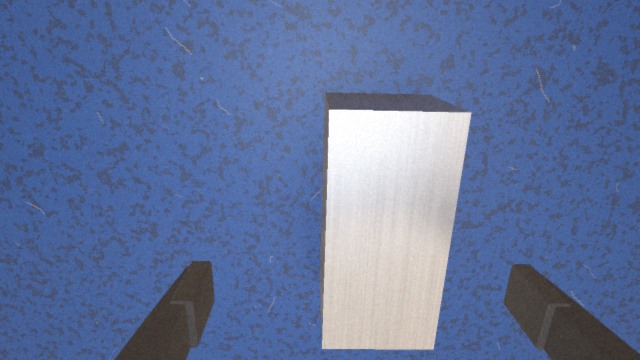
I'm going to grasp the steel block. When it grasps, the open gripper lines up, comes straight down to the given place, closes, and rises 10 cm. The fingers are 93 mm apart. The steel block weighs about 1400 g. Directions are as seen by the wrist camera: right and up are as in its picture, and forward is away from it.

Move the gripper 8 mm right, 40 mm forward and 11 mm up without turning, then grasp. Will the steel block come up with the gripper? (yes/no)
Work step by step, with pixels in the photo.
Open fingertips: [260, 230] and [479, 232]
Their height above the table: 16 mm
Way in: clear.
The fingers overlap it by 27 mm from their tips.
Width at the pads: 43 mm
Once gripped, the pads press on it head-on.
Weight: about 1400 g
Center of mass: [377, 217], 9 mm horizontally from the middle of where it's gripped
The pads can hold that.
Answer: yes
